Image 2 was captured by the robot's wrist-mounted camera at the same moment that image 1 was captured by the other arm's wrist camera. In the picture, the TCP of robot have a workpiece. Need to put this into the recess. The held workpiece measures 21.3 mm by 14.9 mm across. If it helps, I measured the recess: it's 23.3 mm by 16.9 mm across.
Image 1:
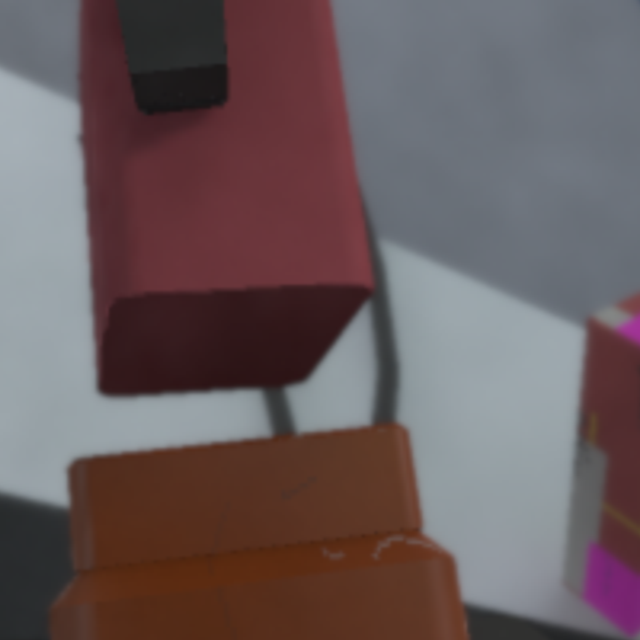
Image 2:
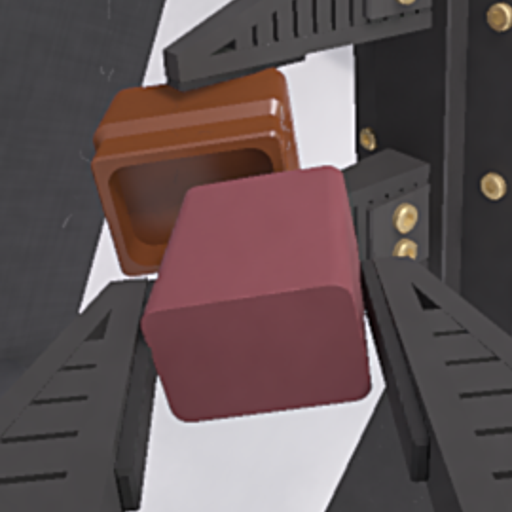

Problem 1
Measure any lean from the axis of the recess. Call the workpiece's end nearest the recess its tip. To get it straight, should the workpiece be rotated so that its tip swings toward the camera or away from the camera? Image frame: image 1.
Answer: Away from the camera
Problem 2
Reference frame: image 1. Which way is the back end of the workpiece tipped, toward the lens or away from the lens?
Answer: Away from the lens
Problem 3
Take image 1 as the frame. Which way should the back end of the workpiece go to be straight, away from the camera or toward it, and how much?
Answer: Toward the camera, 4 degrees.
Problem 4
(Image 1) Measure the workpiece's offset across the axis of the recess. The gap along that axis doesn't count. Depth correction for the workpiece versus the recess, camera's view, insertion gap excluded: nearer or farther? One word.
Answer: farther
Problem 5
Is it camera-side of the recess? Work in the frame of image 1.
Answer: Yes.
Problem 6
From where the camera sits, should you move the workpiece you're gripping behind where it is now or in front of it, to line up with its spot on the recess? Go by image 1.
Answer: Behind
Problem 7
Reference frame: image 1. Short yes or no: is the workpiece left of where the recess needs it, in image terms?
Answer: No
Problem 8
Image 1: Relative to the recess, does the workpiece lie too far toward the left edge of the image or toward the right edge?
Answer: It lies too far toward the right edge.
